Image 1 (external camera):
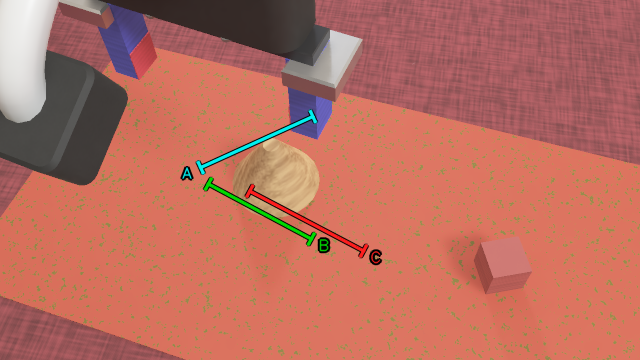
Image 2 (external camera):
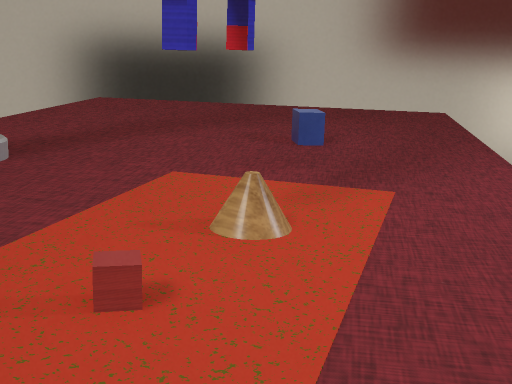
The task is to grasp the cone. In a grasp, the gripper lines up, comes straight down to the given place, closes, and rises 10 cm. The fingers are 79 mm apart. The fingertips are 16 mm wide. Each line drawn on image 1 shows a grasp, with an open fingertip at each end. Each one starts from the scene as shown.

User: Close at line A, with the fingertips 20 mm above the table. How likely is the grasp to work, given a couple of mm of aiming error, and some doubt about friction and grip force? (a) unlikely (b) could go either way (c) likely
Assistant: a

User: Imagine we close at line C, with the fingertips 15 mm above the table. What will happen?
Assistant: A finger hits the cone on the way in.
